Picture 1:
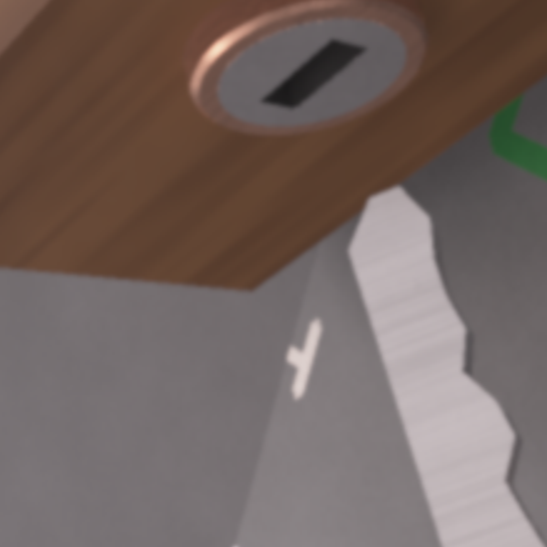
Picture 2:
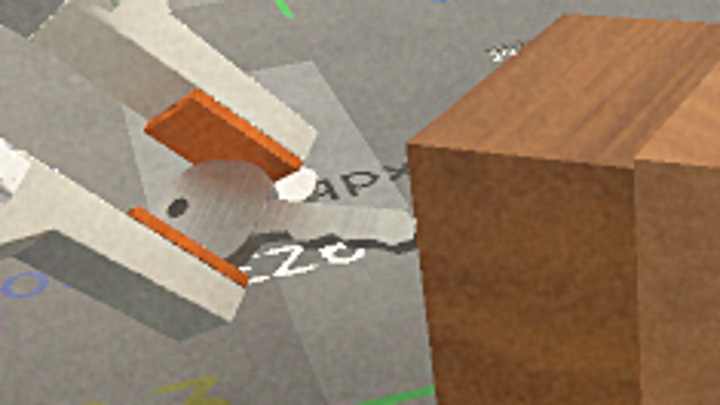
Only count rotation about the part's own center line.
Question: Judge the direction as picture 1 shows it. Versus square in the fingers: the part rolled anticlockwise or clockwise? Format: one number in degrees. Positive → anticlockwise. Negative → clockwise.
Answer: 0.0
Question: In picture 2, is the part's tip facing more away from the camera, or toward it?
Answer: toward
